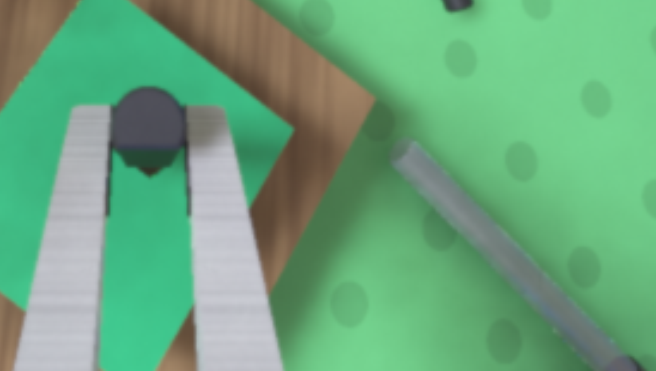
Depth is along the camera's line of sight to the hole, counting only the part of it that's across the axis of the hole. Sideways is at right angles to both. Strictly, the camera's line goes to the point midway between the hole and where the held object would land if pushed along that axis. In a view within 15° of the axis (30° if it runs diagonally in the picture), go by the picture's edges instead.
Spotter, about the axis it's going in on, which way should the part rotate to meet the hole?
Clockwise
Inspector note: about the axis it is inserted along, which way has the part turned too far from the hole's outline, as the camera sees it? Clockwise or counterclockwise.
counterclockwise
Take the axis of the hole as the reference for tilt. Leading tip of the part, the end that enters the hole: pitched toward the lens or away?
Away
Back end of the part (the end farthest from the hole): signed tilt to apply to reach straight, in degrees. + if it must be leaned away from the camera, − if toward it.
16.6°
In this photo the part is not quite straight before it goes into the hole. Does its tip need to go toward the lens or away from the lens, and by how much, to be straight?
Toward the lens, 16.6°
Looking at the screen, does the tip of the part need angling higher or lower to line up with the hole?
Higher
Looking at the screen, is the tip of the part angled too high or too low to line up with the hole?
Too low
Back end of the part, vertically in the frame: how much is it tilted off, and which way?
2.8°, up
